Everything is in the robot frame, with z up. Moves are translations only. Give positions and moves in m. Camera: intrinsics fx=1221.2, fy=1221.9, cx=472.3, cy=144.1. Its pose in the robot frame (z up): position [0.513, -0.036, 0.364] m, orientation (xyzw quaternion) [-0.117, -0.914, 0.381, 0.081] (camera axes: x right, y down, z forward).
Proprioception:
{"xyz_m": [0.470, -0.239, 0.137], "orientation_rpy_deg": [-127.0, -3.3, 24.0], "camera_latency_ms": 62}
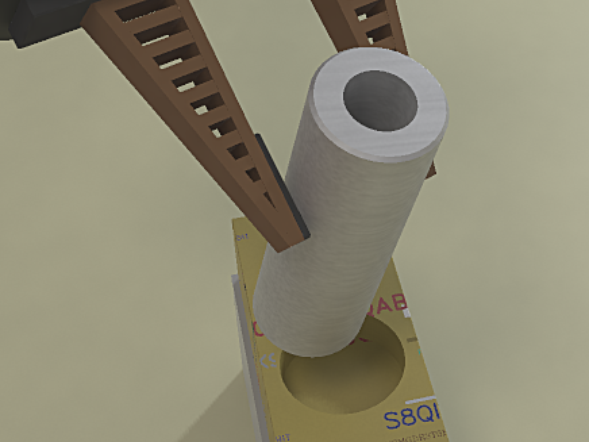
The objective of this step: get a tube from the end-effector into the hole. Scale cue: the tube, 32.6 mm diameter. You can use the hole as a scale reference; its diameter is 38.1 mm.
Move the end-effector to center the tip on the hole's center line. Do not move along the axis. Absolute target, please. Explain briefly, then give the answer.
Now at [0.470, -0.239, 0.137]
Move by [-0.009, 0.003, 0.000]
x: 0.470 - 0.009 = 0.461
y: -0.239 + 0.003 = -0.236
z: 0.137 + 0.000 = 0.137
Final answer: [0.461, -0.236, 0.137]
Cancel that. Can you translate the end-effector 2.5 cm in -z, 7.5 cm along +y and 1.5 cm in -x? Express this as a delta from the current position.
[-0.015, 0.075, -0.025]
